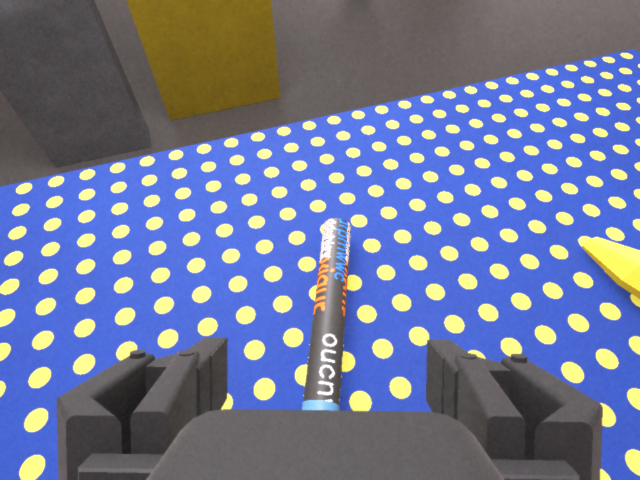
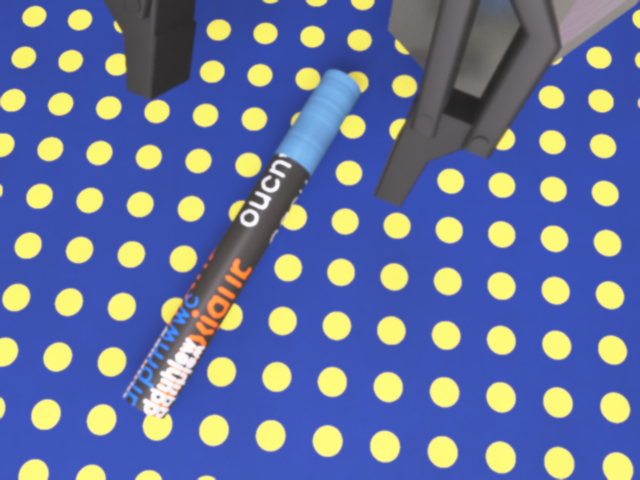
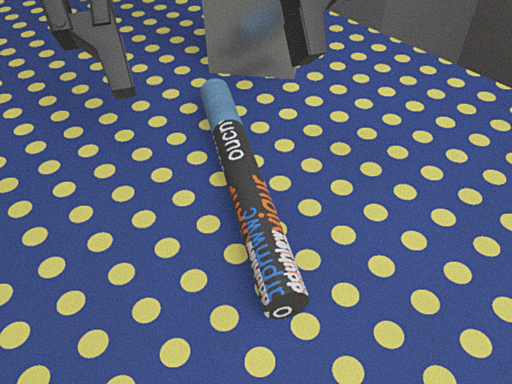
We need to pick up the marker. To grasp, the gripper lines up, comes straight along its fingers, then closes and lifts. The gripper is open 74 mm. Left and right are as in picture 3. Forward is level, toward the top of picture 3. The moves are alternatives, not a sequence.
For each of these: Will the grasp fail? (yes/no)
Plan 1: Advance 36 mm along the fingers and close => no
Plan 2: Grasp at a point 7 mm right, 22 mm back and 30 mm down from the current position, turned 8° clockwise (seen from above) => no
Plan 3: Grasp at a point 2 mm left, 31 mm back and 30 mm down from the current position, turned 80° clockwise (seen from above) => yes
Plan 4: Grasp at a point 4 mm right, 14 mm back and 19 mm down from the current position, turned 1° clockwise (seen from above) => yes
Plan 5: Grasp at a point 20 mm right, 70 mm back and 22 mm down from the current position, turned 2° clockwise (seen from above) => yes
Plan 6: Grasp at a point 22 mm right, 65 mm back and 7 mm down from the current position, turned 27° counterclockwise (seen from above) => yes
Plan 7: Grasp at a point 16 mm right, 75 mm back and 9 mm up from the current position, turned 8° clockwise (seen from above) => yes
